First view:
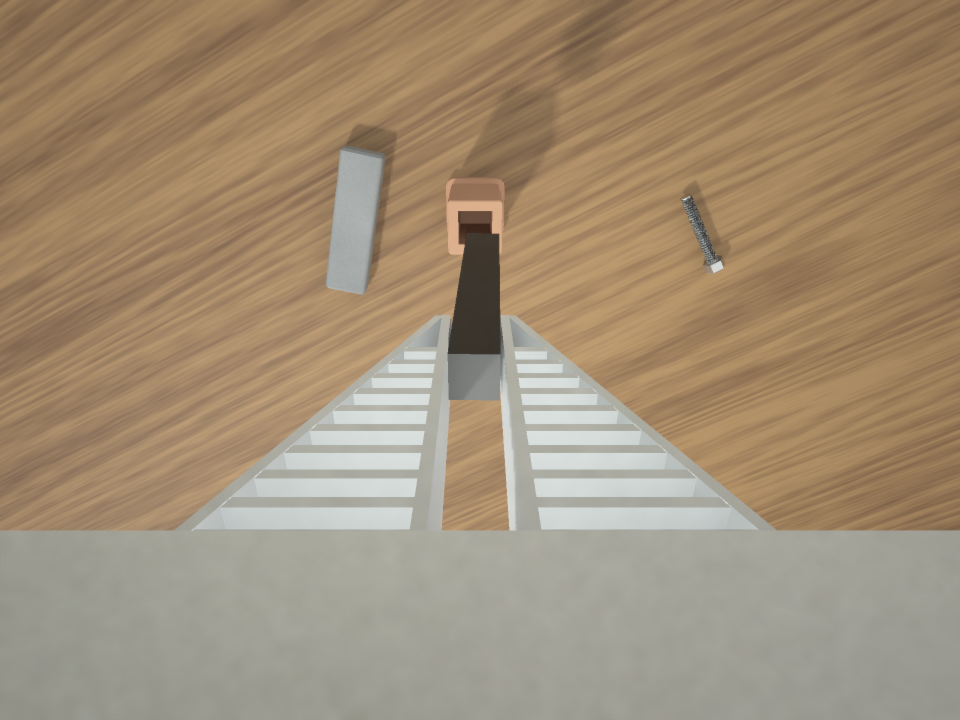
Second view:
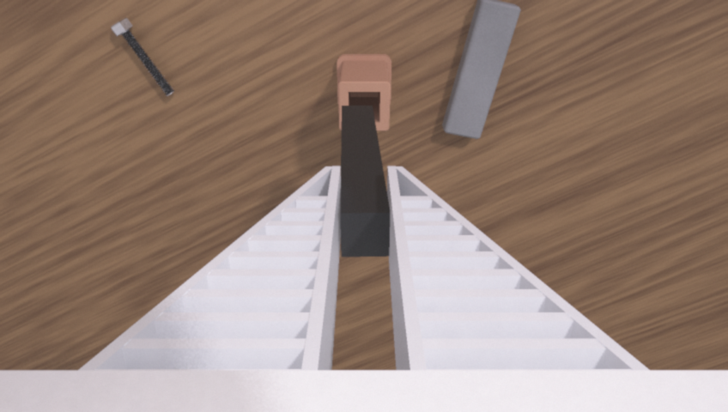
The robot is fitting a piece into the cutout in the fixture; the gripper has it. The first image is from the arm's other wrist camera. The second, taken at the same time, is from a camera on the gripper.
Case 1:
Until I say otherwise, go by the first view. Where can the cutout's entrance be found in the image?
[475, 227]
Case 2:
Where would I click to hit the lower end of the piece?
[482, 249]
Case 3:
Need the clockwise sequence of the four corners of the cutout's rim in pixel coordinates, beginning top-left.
[458, 210], [492, 210], [491, 244], [458, 244]
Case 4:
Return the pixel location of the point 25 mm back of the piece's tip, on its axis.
[481, 274]
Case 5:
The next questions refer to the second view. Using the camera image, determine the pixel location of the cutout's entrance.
[364, 107]
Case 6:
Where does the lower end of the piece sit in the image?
[357, 120]
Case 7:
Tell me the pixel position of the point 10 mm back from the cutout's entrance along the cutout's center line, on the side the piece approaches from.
[364, 115]
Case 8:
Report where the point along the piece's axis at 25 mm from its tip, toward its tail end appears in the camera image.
[358, 142]
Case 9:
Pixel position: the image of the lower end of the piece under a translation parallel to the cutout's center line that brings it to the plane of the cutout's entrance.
[357, 102]
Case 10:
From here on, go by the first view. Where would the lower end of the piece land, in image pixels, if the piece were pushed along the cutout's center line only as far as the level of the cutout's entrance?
[482, 233]
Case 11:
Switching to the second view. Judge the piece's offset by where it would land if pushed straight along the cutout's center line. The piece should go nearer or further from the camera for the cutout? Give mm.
Further, 2.0 mm.
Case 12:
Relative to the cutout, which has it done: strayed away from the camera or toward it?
toward
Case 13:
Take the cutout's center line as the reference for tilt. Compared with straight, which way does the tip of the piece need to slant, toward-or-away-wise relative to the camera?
Toward the camera
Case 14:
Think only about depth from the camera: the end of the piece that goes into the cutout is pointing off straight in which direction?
Away from the camera
